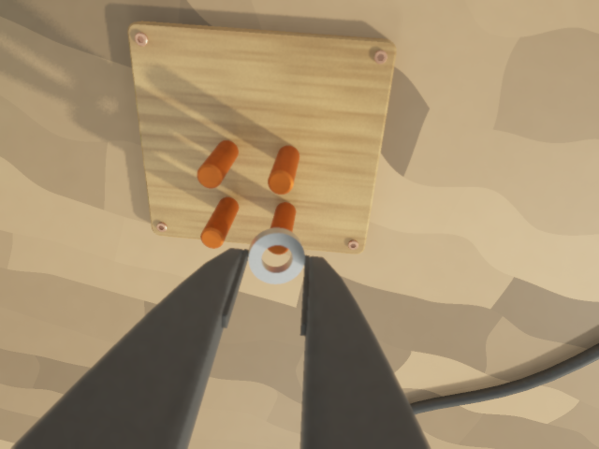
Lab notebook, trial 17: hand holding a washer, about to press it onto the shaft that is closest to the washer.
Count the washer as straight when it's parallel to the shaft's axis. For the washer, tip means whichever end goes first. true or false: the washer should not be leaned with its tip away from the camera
true
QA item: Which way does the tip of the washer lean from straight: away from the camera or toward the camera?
The tip leans 9° away from the camera.
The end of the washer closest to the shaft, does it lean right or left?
It leans left.
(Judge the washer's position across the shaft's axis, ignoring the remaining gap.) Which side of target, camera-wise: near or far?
Far.
